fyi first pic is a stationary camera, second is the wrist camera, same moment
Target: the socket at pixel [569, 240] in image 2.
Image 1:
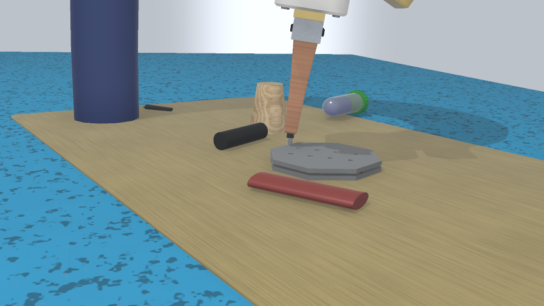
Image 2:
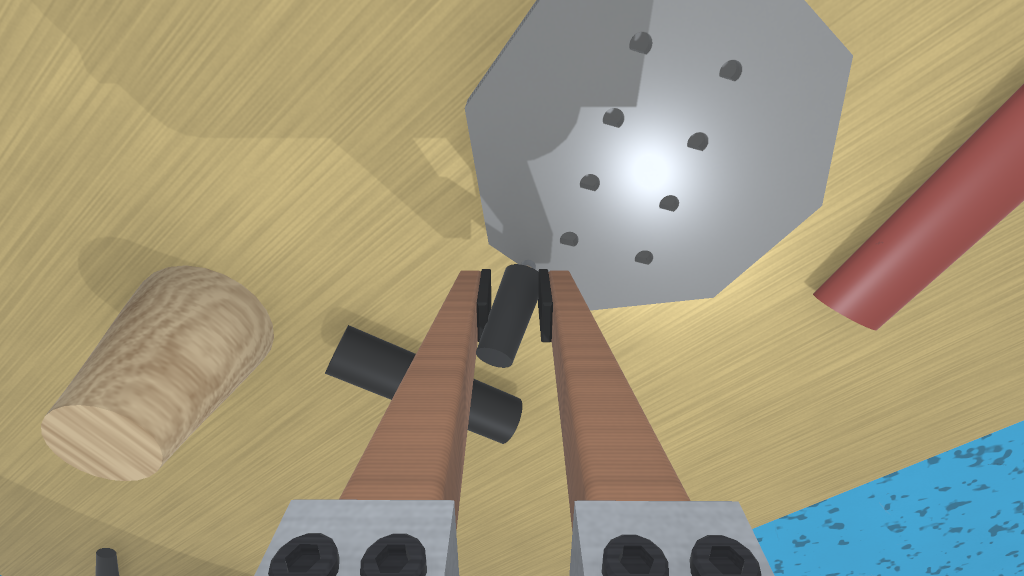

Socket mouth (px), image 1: x=298, y=147
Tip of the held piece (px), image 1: x=289, y=144
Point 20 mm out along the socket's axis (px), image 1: x=299, y=124
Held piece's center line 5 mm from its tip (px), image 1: x=290, y=138
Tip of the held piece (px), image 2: x=528, y=266
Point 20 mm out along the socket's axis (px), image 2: x=576, y=281
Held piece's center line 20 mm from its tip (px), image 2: x=513, y=305
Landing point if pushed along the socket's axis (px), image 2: x=528, y=265
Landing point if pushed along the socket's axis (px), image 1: x=289, y=144
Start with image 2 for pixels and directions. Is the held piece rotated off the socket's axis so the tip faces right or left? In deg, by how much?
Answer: 11° right
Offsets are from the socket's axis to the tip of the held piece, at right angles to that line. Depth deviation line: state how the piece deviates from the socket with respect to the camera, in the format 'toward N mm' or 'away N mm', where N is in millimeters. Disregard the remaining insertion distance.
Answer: away 6.1 mm
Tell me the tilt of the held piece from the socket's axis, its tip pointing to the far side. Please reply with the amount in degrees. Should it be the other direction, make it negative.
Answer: 4
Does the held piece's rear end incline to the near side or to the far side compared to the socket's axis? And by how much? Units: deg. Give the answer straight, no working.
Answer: 4° to the near side
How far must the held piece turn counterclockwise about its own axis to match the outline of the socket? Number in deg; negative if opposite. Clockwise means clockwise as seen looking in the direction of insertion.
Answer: 0
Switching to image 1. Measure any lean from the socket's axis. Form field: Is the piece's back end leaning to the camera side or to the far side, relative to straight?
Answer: The back end leans 11° to the far side.
